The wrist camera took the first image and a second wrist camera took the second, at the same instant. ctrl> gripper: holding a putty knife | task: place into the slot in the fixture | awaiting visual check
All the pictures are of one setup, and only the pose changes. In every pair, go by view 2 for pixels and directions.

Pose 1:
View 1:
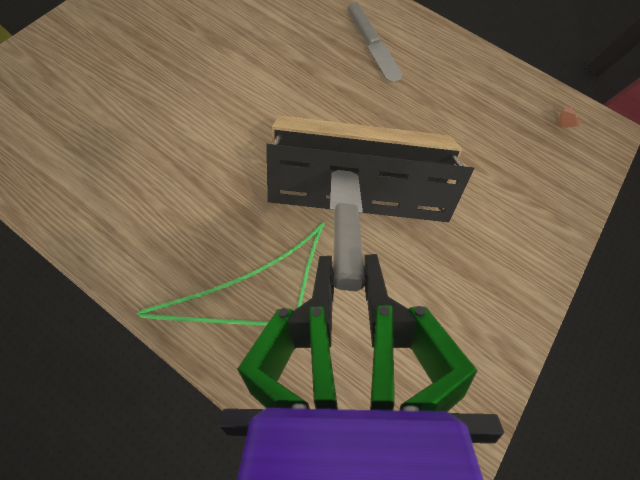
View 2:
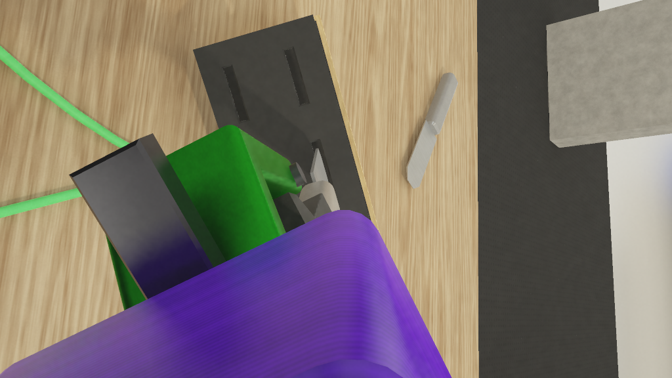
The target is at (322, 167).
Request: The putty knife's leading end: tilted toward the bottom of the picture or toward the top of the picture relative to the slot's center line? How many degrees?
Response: 0°
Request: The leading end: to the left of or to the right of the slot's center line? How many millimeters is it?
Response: Right, 1 mm
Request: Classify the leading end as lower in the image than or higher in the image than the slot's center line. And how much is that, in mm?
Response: 0 mm
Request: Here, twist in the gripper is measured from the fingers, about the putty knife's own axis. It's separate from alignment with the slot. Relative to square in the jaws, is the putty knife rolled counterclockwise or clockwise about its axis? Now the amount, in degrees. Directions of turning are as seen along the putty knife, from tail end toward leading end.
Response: Clockwise, 11°
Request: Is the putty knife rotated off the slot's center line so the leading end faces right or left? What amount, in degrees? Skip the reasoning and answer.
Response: 0°
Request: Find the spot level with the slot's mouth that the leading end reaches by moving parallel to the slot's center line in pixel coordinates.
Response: (324, 167)

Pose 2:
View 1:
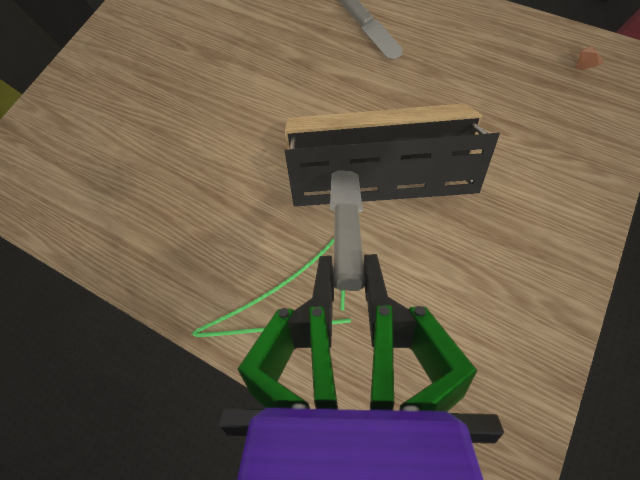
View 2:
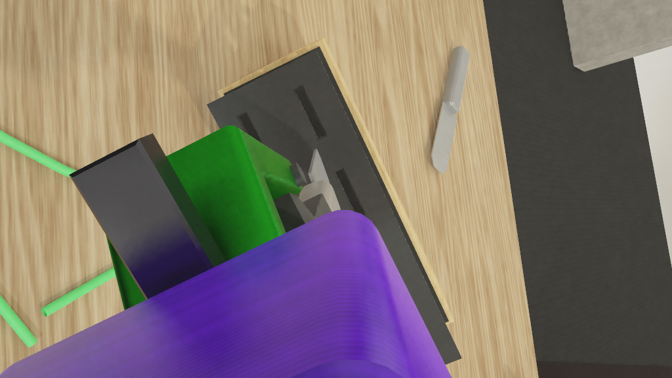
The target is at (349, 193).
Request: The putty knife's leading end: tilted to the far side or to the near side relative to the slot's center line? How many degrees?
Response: Far side, 4°
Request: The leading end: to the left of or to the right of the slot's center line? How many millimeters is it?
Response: Left, 14 mm
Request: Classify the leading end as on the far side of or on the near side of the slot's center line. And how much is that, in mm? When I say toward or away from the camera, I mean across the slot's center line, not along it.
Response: Near side, 15 mm
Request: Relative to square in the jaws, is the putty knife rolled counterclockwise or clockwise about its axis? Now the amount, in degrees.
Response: Clockwise, 7°
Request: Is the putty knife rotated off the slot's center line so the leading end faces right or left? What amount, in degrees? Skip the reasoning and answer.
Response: Left, 1°
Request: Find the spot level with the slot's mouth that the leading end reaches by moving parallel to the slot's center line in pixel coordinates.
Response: (324, 165)

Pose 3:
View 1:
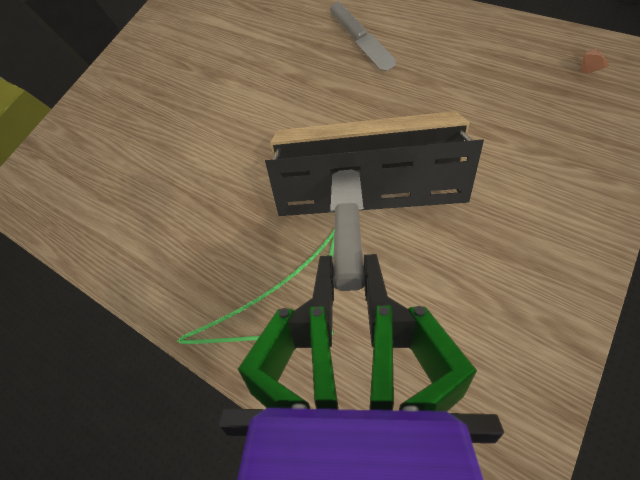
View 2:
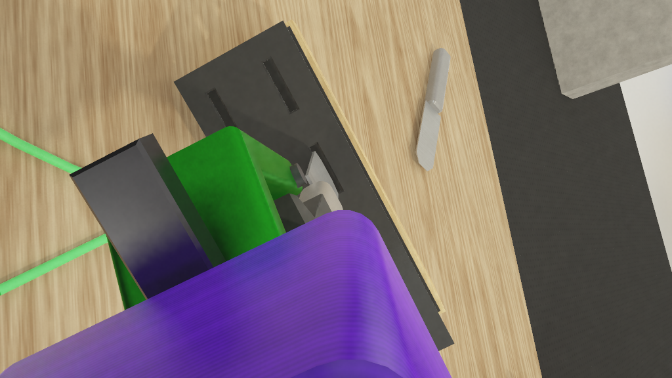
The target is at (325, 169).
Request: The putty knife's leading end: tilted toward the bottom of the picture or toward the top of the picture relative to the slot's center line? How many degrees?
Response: 0°
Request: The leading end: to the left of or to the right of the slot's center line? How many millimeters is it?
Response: 0 mm
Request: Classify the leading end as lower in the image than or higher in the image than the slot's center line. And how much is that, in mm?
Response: 0 mm
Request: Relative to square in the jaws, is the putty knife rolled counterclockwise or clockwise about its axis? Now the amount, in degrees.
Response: Counterclockwise, 2°
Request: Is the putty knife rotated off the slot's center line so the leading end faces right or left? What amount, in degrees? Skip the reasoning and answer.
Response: Right, 1°
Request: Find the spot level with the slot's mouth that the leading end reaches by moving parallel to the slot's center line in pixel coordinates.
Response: (326, 169)
